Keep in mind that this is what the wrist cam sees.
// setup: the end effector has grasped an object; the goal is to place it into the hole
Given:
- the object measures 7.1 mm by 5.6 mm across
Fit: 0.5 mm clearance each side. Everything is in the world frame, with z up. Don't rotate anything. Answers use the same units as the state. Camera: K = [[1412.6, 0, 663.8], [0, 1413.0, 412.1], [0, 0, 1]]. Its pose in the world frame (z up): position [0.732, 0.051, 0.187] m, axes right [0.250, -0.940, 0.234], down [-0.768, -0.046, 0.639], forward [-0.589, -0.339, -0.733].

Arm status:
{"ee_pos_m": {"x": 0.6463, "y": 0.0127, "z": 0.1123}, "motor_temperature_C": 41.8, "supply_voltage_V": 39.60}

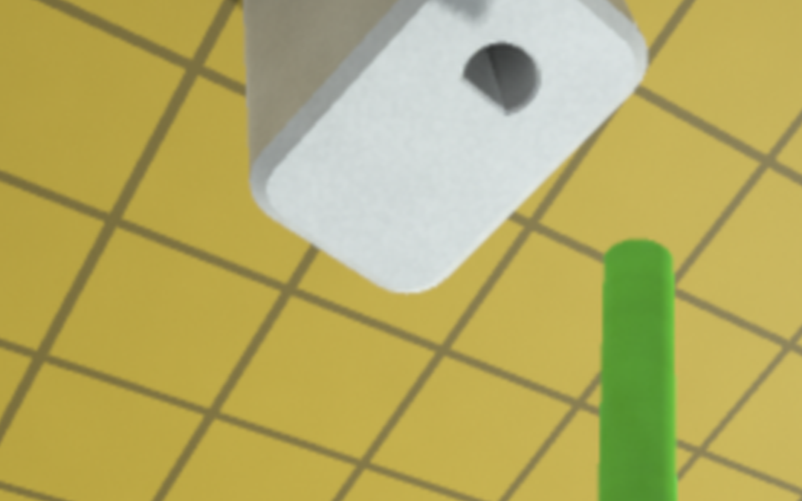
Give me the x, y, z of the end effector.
{"x": 0.6463, "y": 0.0127, "z": 0.1123}
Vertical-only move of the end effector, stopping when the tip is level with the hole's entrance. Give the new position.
{"x": 0.6463, "y": 0.0127, "z": 0.0882}
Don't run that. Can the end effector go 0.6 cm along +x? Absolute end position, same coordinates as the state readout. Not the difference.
{"x": 0.6523, "y": 0.0127, "z": 0.1123}
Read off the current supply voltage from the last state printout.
39.60 V
